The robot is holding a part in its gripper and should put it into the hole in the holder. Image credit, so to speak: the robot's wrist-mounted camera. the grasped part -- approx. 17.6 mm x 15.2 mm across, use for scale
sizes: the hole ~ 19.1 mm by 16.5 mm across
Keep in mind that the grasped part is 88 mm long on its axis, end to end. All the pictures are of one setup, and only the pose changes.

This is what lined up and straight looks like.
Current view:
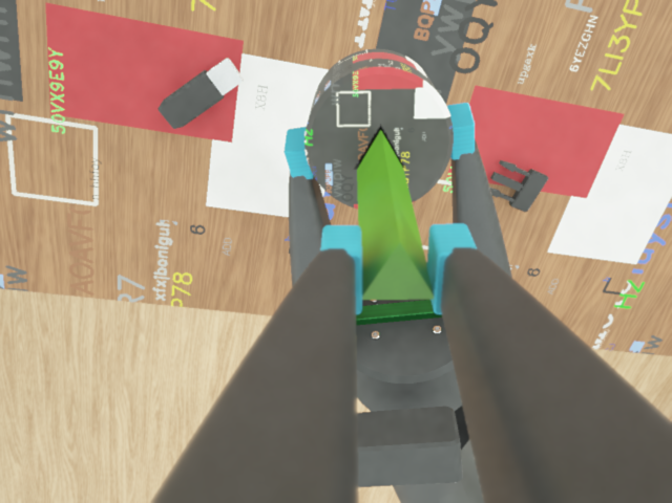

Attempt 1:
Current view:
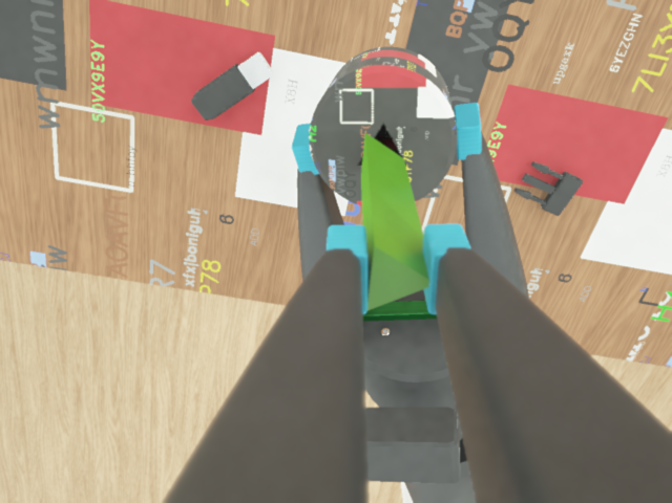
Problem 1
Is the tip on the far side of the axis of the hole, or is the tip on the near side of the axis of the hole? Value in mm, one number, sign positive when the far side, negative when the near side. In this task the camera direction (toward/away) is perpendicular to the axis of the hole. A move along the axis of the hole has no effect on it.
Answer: 0.6
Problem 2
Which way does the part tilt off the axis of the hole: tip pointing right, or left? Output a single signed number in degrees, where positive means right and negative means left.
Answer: -6
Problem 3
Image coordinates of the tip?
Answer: (376, 156)
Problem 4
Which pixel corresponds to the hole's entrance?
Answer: (382, 152)
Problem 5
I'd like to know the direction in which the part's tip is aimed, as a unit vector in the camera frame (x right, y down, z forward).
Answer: [0.02, -0.48, 0.88]
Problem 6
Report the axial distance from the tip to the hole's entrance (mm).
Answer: 4.2 mm

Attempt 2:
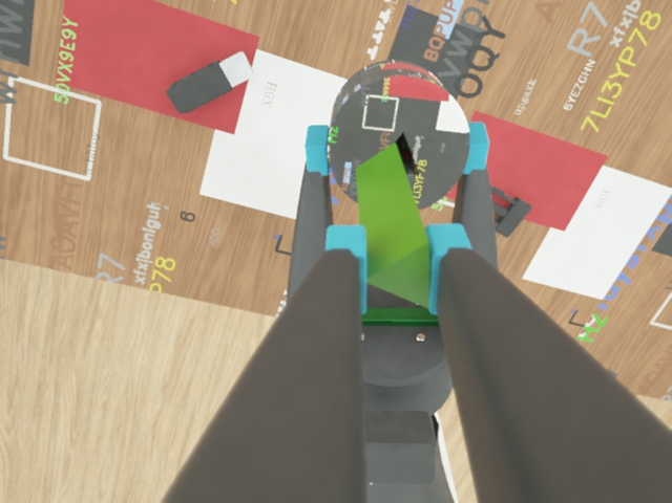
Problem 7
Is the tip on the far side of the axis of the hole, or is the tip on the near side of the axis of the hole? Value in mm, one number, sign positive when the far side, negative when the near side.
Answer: -2.7
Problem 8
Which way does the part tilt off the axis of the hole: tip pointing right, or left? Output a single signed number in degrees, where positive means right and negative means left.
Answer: -1
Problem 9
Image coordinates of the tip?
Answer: (382, 166)
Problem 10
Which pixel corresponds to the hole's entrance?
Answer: (398, 159)
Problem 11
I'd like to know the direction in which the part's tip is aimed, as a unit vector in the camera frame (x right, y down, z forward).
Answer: [0.01, -0.43, 0.90]
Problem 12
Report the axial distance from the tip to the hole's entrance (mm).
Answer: 10.9 mm

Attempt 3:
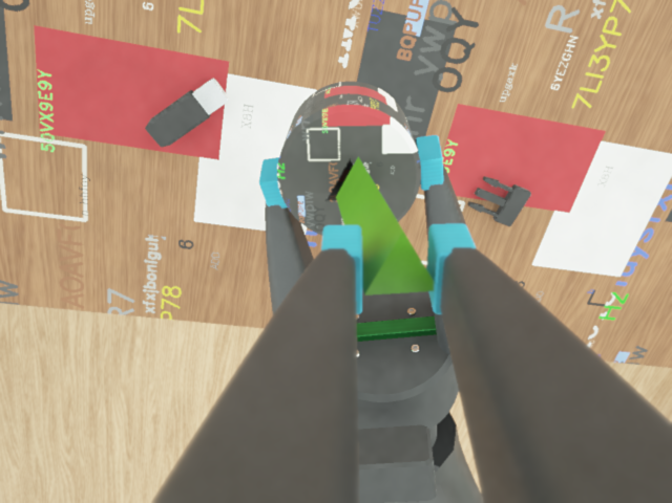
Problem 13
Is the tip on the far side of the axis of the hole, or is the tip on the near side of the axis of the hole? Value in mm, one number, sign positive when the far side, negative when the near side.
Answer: -3.1
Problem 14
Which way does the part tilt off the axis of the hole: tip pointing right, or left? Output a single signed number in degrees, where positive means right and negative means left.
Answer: -6
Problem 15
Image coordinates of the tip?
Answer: (358, 183)
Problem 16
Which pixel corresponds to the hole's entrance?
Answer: (350, 187)
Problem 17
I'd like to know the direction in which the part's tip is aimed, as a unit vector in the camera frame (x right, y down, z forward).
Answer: [-0.07, -0.35, 0.93]
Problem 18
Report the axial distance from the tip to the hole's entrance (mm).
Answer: 3.6 mm

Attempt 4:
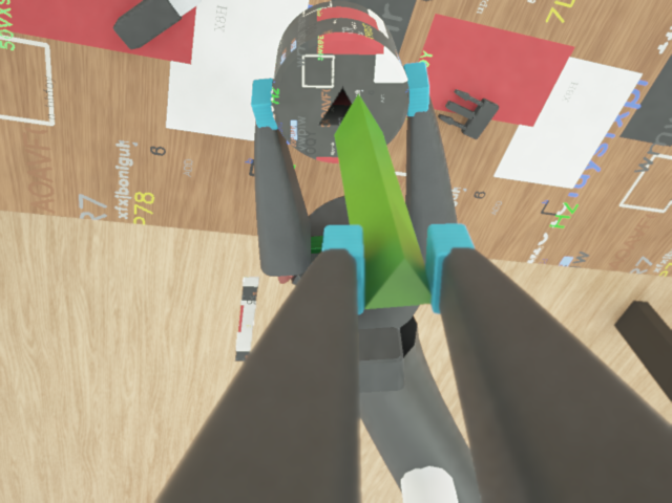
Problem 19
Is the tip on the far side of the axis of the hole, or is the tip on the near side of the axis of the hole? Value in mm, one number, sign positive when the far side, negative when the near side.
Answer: -9.1
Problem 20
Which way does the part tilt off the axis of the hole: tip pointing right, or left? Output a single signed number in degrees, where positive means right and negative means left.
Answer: -3
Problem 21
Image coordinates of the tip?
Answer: (358, 120)
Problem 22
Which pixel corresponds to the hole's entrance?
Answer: (341, 113)
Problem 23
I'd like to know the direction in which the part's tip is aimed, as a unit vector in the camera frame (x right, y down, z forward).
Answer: [-0.08, -0.64, 0.77]
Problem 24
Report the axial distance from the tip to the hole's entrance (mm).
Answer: 26.5 mm

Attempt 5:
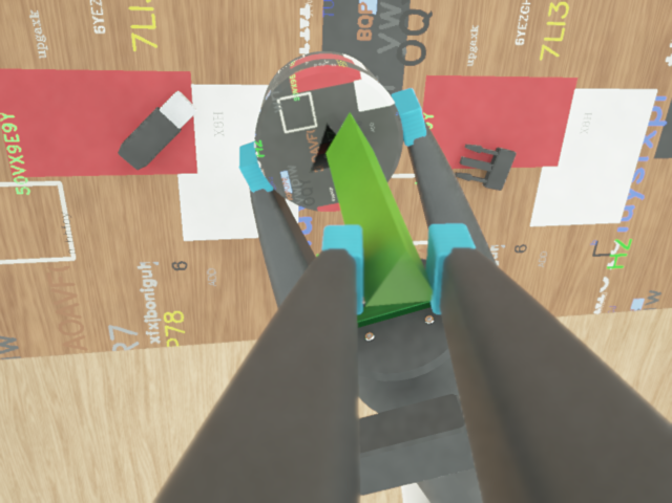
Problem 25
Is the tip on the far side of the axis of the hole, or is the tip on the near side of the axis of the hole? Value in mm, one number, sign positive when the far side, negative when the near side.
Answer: -4.6
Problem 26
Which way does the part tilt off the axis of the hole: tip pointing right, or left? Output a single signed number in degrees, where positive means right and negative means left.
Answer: -1
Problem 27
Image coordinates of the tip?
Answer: (349, 138)
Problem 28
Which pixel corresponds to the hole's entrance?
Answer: (332, 153)
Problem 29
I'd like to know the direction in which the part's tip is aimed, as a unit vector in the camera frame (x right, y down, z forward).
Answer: [-0.12, -0.56, 0.82]
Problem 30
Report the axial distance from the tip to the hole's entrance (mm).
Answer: 3.7 mm
